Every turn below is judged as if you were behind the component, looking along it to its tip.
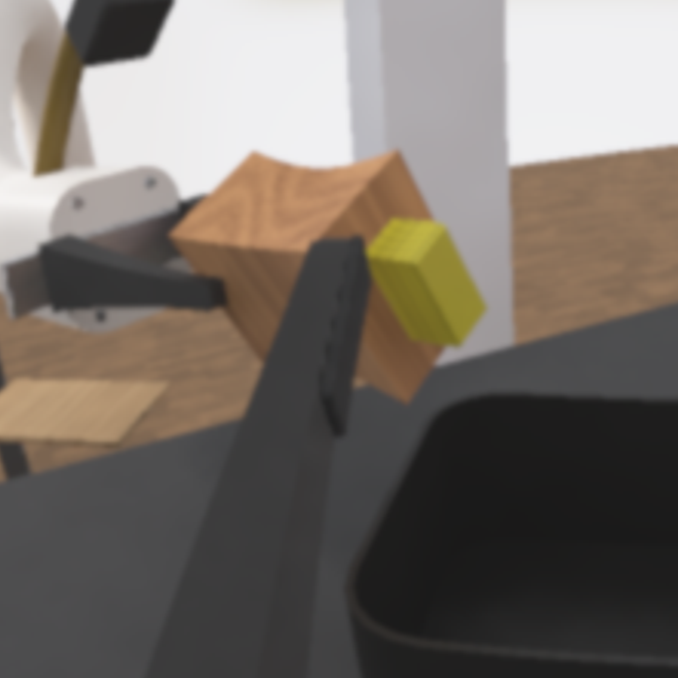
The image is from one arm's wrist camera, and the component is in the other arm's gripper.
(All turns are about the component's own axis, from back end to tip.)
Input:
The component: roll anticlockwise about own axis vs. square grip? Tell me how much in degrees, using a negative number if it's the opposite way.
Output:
-27
